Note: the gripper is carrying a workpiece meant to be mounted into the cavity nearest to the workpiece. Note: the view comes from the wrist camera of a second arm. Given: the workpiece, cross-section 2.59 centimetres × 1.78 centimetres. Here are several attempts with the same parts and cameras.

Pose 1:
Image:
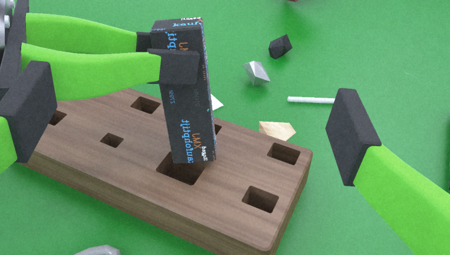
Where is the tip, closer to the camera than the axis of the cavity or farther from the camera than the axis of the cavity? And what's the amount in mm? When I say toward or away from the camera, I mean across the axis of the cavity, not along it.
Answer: 6 mm farther
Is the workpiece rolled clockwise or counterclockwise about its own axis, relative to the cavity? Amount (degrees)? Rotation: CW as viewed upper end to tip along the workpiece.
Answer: 26.4 deg counterclockwise
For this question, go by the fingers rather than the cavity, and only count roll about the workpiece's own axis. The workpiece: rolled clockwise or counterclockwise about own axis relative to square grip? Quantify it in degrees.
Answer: 21.4 deg clockwise
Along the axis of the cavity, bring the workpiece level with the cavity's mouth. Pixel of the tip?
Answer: [195, 159]
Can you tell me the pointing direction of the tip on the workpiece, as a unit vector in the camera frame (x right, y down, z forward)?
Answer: [0.08, 0.84, 0.53]

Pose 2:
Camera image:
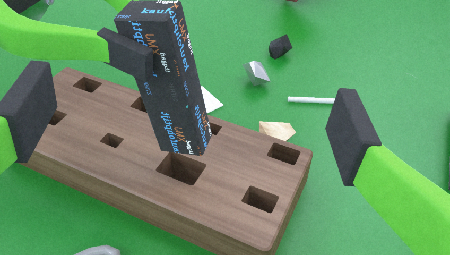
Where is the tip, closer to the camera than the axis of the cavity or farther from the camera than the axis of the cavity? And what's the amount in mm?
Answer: 3 mm closer
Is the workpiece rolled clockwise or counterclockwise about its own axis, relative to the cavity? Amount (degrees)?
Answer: 9.1 deg counterclockwise
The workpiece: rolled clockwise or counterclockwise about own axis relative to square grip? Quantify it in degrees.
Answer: 9.1 deg counterclockwise
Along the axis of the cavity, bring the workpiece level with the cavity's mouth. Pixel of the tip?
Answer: [189, 170]
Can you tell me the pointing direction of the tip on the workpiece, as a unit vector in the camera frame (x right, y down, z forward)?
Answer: [0.15, 0.73, 0.67]

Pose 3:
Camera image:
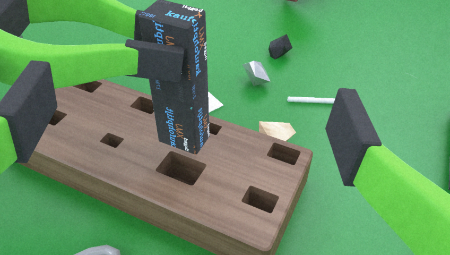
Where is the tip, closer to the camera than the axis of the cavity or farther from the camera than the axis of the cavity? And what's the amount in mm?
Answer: 6 mm farther
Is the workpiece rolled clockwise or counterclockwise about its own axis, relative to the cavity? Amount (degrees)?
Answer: 0.8 deg counterclockwise
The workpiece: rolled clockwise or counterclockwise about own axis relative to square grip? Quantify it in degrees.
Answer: 26.7 deg clockwise
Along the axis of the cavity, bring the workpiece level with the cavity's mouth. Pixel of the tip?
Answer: [186, 159]
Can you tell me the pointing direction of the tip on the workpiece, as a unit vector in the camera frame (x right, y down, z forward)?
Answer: [0.00, 0.72, 0.69]
